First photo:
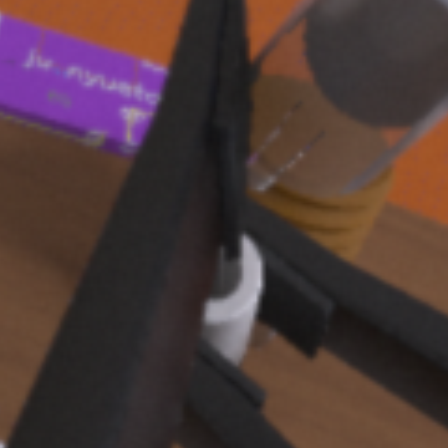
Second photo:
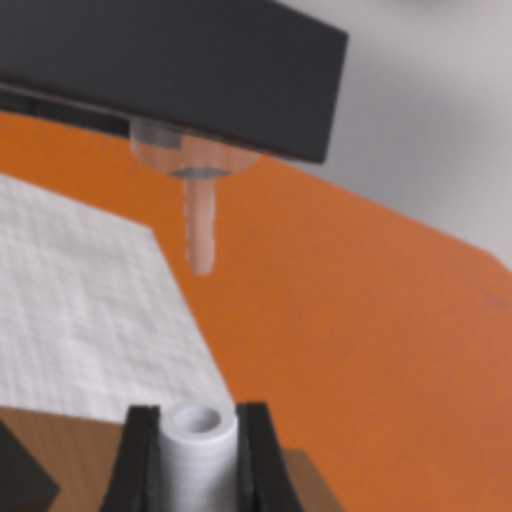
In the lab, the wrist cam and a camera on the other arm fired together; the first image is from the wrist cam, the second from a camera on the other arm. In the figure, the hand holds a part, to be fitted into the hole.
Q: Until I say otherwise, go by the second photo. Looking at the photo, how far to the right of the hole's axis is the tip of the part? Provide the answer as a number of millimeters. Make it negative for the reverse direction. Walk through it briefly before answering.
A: Tip at (200, 267), hole at (198, 419)
Gap along the axis ≈ 29.7 mm
Pushed straight in, it lands at (203, 428)
Its miss has a component of 5.4 px to the right
Scale that way ≈ 5.9 px/mm
Offset = 5.4 / 5.9 = 0.9 mm
Answer: 0.9
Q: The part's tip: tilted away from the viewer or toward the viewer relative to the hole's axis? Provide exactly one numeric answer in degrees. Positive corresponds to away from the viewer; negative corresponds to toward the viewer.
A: 15
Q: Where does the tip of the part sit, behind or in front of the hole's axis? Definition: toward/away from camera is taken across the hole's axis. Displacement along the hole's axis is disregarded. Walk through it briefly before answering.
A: The second photo: tip at (200, 267), hole at (198, 419)
The first photo: tip at (256, 175), hole at (214, 272)
Let g be the gap along the axis, d the offset away from the second photo's camera, and s the offset to the right in the second photo
s ≈ 0.9 mm
In the second photo it looks 23.2 mm out along the axis: 0.83 g + 0.55 d = 23.2
In the first photo it looks 3.0 mm across the axis (right is positive): -0.87 d + 0.5 s = 3.0
Solving: g = 29.9 mm, d = -2.9 mm
Answer: In front
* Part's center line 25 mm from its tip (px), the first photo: (323, 105)
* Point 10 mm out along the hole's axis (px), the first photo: (220, 239)
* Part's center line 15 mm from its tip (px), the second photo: (199, 188)
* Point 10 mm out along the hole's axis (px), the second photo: (196, 367)
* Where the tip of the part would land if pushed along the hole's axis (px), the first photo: (234, 280)
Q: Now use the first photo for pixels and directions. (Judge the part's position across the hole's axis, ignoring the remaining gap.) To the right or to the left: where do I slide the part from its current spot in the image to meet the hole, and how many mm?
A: To the left, 3.0 mm
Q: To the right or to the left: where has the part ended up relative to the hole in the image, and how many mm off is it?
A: To the right, 3.0 mm
